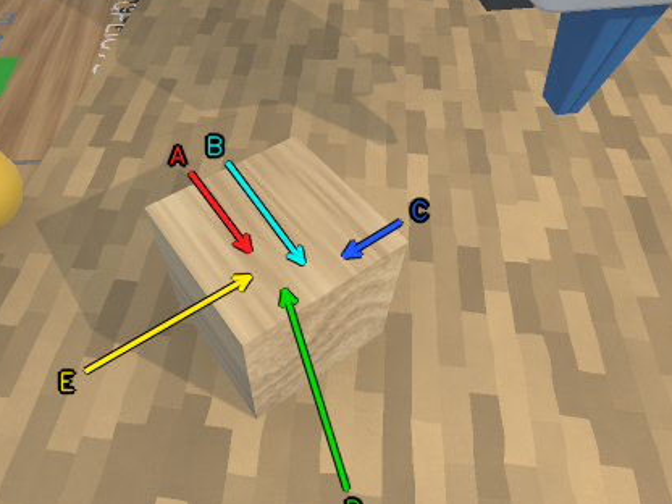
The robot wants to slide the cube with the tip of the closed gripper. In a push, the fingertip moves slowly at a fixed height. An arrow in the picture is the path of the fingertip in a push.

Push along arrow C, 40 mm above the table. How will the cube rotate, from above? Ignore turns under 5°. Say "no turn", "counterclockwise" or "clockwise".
clockwise

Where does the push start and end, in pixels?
From (399, 222) to (345, 255)
